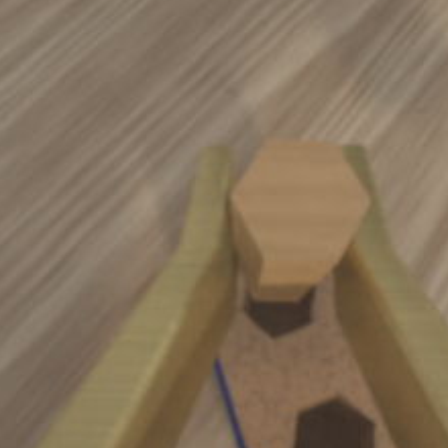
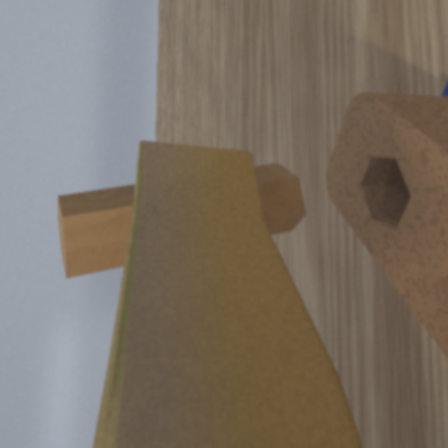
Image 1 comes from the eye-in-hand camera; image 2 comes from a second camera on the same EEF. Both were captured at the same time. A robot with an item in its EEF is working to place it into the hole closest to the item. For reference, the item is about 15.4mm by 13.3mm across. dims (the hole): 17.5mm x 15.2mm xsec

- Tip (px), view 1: [275, 263]
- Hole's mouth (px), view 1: [279, 296]
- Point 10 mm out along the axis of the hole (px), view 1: [279, 281]
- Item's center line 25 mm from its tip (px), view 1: [285, 239]
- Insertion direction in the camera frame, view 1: [0.03, 0.60, 0.80]
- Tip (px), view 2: [284, 196]
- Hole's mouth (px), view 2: [381, 190]
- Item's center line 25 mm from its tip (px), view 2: [183, 214]
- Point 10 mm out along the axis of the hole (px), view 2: [341, 189]
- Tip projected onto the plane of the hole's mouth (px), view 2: [381, 197]
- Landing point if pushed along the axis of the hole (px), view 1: [274, 302]
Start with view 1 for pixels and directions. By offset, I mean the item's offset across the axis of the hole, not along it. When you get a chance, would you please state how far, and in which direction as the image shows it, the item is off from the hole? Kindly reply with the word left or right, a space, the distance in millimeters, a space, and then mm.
left 0.9 mm
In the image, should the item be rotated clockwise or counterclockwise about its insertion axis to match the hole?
counterclockwise
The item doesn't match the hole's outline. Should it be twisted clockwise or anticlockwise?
anticlockwise
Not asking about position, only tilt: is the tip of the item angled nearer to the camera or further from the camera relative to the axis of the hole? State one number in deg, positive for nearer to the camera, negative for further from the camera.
-11.9
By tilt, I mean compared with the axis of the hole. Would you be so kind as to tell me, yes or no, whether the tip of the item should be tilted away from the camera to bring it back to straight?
No
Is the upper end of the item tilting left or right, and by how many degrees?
Right, 3.0 degrees
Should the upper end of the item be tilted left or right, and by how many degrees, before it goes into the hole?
Left, 3.0 degrees
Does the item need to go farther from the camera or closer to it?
Farther from the camera, by 1.3 mm.
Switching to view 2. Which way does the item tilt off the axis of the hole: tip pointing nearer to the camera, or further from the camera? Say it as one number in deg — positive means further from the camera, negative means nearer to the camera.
+8.4
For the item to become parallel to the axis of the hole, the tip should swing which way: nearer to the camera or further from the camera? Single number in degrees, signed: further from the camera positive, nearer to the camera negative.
-8.4
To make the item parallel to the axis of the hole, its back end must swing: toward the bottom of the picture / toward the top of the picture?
Up
